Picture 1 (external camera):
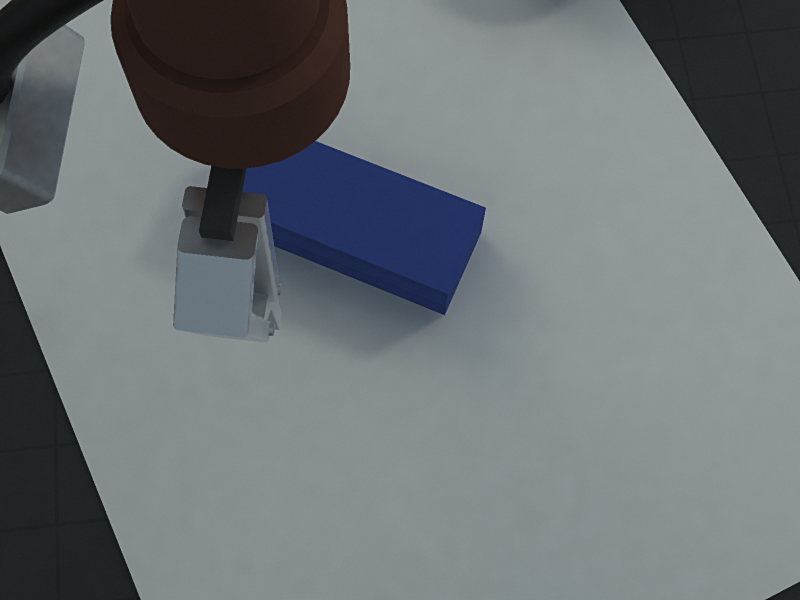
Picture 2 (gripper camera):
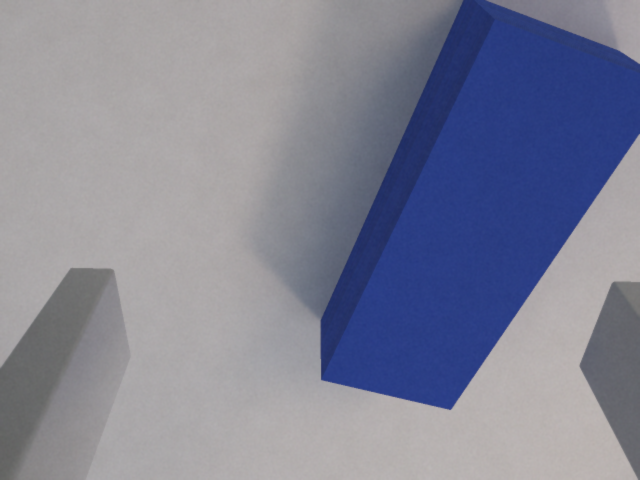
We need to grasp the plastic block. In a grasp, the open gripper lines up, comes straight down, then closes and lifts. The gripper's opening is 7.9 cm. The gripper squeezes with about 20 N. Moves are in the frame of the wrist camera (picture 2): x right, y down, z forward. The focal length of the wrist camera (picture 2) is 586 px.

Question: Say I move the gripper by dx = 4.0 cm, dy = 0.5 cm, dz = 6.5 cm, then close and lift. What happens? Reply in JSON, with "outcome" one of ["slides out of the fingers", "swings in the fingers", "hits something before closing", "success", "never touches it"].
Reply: {"outcome": "never touches it"}

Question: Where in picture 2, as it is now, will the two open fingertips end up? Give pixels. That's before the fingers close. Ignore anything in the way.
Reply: [345, 303] and [627, 310]

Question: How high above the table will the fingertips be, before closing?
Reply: 3.1 cm

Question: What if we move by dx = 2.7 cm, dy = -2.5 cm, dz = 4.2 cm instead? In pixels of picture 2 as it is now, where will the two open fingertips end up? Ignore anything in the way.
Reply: [296, 186] and [625, 196]
